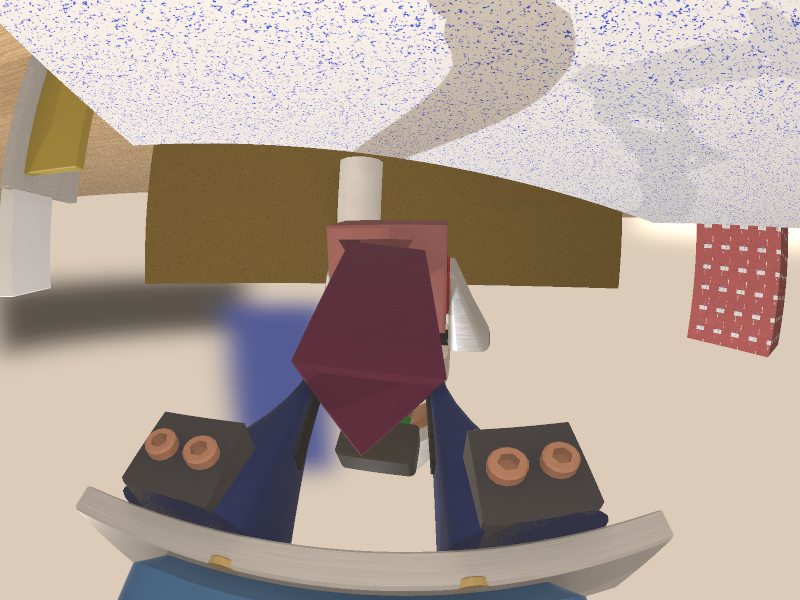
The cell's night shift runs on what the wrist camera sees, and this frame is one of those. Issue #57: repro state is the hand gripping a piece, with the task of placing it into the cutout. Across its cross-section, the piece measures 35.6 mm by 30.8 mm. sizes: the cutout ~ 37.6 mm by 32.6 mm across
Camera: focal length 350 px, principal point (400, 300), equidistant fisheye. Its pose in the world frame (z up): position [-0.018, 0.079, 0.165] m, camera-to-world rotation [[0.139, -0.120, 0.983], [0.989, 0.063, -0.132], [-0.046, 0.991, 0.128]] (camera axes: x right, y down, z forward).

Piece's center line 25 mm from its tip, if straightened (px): (374, 277)
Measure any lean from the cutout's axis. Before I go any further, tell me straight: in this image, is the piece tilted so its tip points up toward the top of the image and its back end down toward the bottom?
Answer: Yes
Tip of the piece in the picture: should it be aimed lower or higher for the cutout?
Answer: lower
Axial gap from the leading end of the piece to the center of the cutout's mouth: 0.50 cm
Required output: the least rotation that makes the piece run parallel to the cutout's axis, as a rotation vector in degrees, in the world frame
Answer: [1, -9, 8]
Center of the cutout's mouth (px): (375, 260)
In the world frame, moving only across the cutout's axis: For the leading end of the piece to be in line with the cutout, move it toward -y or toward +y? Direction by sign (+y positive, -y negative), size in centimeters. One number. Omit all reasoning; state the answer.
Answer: -0.60
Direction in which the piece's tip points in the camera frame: [0.01, -0.44, 0.90]
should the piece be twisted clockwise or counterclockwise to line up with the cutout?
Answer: counterclockwise
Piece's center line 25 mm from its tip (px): (382, 286)
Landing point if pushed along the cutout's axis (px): (387, 263)
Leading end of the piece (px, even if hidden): (385, 265)
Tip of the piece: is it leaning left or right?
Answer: Left.
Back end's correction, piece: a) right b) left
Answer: b
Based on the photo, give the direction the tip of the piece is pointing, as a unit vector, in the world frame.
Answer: [0.94, -0.13, -0.32]
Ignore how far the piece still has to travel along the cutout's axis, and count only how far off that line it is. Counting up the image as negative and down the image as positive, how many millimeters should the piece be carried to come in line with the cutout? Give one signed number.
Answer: -1.0 mm
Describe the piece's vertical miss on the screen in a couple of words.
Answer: Too far down
